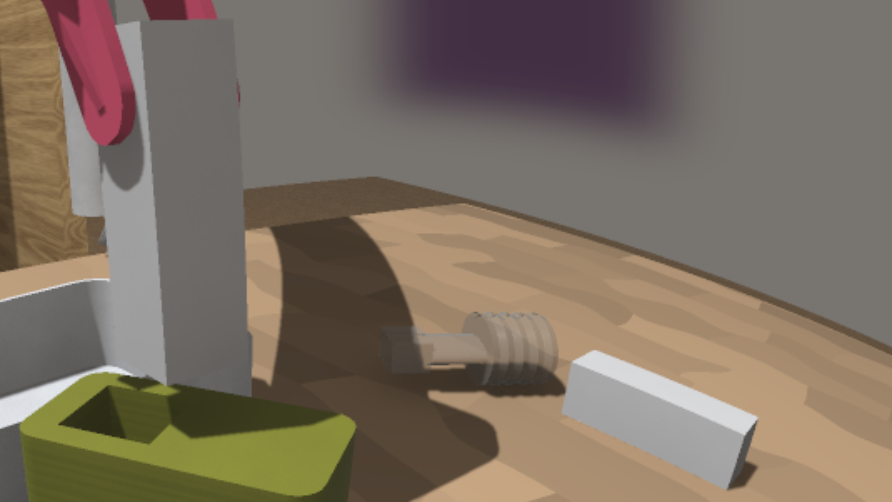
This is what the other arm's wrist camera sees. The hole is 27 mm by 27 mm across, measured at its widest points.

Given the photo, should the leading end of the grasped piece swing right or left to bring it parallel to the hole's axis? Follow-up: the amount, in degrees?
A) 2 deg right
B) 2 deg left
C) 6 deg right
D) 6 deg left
B

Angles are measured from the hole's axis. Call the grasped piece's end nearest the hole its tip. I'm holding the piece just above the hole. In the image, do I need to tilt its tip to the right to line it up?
No

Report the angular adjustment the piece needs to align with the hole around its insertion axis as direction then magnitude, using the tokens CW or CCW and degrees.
CCW 32

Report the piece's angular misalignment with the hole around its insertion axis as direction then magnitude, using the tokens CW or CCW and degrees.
CW 32

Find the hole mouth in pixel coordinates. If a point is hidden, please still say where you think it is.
[127, 412]

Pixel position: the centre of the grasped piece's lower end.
[181, 359]

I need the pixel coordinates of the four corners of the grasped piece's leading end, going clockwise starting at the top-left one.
[117, 357], [194, 336], [248, 361], [166, 386]

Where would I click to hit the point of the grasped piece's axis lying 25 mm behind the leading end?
[176, 265]

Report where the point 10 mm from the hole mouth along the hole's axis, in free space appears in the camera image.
[125, 378]

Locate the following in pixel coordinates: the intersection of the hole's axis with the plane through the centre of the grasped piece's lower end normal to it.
[124, 361]

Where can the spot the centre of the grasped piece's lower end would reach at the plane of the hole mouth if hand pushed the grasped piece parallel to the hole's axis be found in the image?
[182, 409]

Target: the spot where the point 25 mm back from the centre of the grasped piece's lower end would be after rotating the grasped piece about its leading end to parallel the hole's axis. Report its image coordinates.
[179, 266]
